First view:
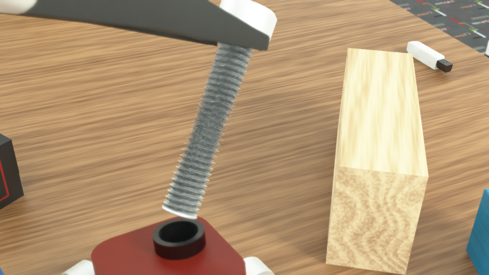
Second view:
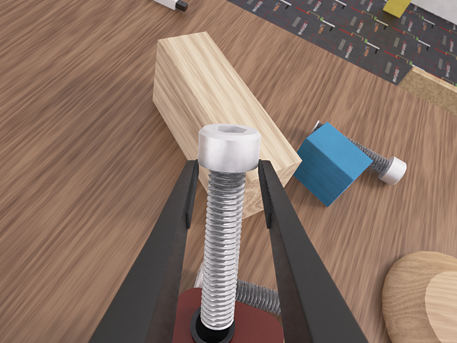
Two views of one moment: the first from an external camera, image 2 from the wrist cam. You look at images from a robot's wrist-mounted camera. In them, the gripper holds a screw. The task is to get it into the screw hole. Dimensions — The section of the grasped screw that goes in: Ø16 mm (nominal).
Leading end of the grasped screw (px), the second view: [216, 319]

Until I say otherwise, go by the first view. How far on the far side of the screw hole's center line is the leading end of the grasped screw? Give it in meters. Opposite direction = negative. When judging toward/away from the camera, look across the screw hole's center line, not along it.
-0.0015

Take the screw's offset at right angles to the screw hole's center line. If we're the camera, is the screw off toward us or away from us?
toward us
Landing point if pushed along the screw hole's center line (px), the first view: [181, 232]
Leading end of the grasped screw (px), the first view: [178, 213]

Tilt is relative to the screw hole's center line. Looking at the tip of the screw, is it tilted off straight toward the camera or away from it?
Toward
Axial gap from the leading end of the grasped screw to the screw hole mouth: 0.0096 m
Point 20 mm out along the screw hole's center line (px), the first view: [172, 190]
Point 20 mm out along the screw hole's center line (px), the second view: [213, 312]
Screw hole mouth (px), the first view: [178, 231]
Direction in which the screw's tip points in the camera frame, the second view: [-0.07, 0.95, 0.32]
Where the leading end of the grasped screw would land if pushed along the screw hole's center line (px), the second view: [216, 324]
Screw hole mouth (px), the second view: [212, 325]
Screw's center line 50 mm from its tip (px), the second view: [223, 224]

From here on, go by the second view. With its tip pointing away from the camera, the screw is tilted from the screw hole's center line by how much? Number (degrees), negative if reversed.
-33.7

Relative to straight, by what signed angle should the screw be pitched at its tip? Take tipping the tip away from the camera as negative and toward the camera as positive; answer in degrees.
-33.7°

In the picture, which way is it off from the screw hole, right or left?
right

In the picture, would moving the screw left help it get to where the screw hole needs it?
Yes
